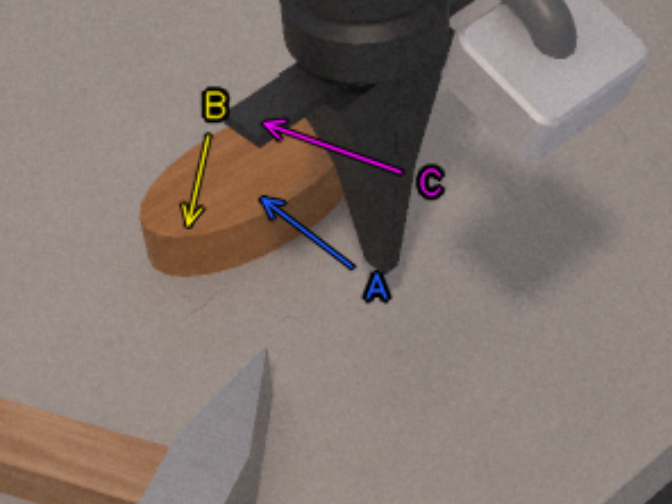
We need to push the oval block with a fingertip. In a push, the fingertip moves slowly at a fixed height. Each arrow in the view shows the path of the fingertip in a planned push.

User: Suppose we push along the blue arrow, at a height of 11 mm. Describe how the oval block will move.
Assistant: It slides along with almost no turn.
